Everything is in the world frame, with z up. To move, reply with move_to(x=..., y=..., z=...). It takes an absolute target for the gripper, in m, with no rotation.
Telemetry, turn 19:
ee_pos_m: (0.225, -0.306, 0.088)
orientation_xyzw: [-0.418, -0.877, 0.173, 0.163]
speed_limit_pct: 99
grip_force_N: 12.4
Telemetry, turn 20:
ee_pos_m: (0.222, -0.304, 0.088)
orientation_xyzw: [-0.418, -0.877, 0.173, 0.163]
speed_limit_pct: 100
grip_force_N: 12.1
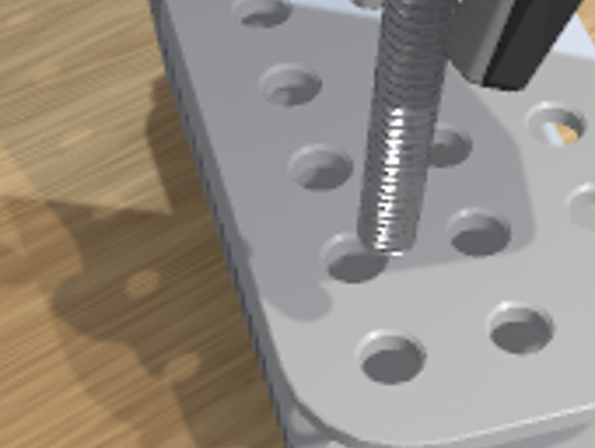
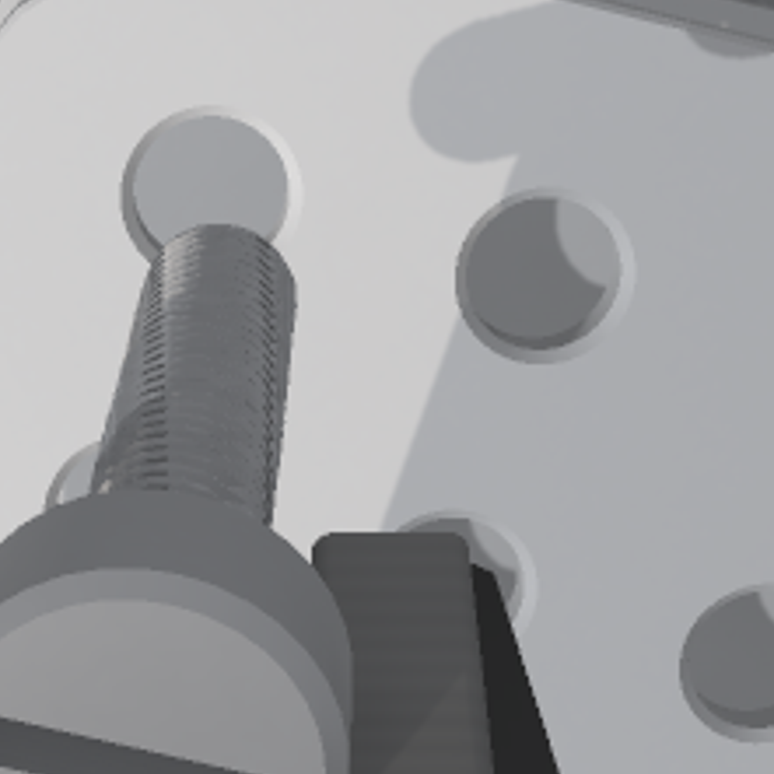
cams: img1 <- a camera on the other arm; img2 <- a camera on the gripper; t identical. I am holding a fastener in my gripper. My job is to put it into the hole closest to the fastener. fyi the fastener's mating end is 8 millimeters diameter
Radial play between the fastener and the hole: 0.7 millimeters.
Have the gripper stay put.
move_to(x=0.222, y=-0.304, z=0.088)
